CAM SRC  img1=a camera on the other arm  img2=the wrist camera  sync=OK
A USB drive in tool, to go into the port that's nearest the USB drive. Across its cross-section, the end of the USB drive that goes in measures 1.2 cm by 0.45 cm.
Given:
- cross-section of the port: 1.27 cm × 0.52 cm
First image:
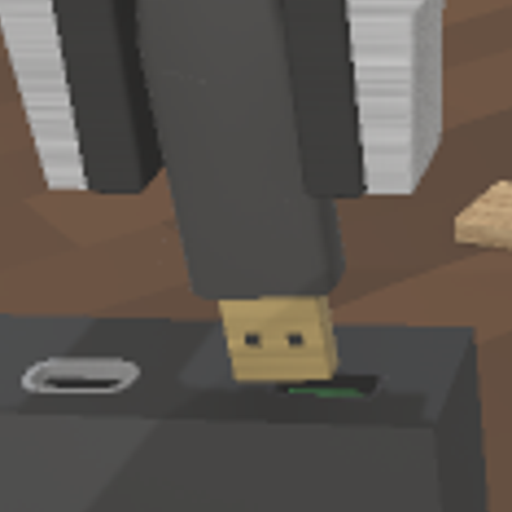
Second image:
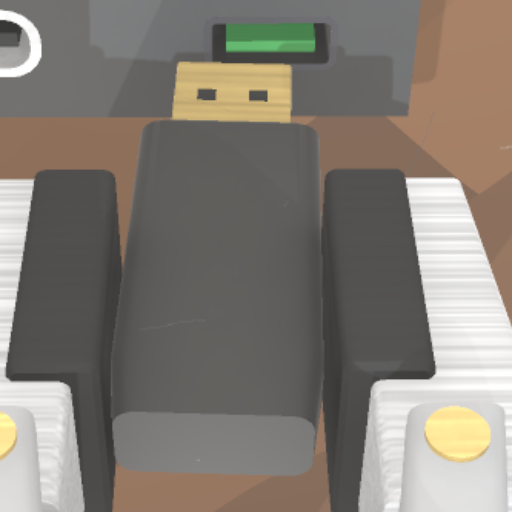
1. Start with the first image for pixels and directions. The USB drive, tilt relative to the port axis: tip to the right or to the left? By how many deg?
right, 3°
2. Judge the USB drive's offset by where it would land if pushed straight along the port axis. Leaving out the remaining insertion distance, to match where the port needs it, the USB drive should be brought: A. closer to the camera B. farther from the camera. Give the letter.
B
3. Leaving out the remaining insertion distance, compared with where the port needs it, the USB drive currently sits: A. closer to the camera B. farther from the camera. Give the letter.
A
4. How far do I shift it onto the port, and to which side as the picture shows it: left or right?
4.5 mm to the right
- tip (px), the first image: (287, 372)
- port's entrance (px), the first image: (326, 384)
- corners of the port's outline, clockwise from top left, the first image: (282, 372), (381, 375), (371, 396), (270, 392)
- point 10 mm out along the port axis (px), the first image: (317, 310)
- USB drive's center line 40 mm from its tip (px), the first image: (226, 55)
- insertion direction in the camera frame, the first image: [0.04, 0.85, 0.53]
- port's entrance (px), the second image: (270, 43)
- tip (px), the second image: (234, 78)
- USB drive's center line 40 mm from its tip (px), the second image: (218, 365)
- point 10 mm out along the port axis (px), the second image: (273, 100)
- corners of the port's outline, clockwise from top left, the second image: (211, 23), (331, 23), (328, 63), (211, 63)
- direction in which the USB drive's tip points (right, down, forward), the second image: [0.03, -0.69, 0.73]
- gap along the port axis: 2.8 mm
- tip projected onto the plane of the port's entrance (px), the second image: (234, 63)
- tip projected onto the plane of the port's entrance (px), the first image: (290, 393)
